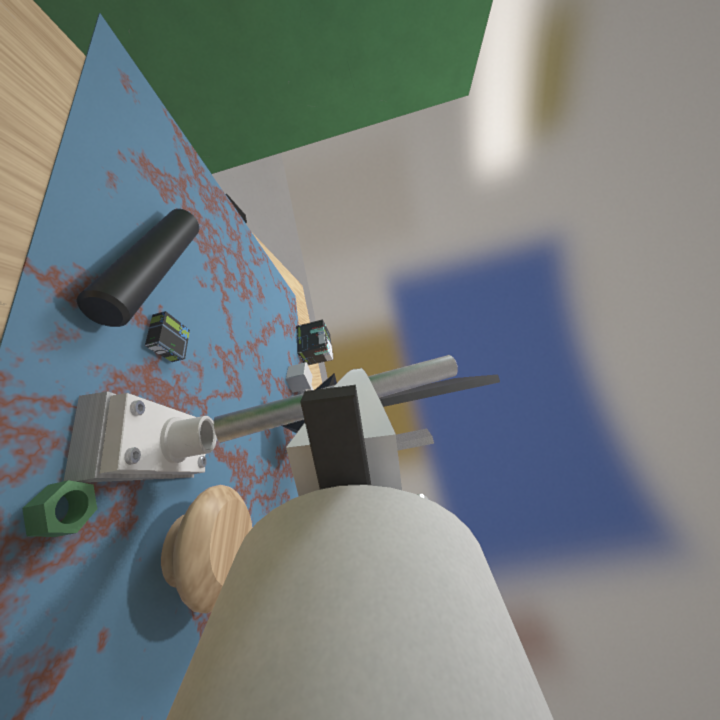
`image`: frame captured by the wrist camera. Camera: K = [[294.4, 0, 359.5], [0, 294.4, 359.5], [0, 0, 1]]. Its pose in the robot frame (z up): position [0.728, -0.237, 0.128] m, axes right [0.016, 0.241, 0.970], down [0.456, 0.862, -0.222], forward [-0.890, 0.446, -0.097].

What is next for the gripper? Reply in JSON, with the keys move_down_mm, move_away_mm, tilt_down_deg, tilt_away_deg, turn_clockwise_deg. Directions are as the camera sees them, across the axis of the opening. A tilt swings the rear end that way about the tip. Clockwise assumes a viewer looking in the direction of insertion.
{"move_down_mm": 1.4, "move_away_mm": 0.9, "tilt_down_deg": 6, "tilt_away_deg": -10, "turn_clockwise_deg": 0}
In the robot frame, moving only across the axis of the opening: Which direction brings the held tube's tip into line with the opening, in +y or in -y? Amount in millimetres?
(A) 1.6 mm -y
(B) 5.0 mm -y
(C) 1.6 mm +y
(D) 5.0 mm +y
C
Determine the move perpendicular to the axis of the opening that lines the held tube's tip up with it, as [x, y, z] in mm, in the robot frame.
[0.1, 1.6, -0.2]
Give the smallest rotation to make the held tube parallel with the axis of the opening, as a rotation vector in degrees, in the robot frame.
[1, 12, -1]
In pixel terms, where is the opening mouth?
[208, 434]
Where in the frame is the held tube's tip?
[218, 429]
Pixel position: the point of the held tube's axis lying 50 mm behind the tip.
[313, 403]
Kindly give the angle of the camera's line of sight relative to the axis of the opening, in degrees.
64°
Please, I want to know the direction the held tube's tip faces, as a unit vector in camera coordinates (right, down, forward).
[-0.94, 0.23, -0.24]
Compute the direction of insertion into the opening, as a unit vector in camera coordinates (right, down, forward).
[-0.98, 0.17, -0.05]
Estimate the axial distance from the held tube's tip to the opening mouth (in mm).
5.6 mm
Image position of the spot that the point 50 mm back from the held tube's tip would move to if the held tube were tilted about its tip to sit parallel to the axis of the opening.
[315, 412]
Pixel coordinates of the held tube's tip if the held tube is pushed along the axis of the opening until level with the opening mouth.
[207, 431]
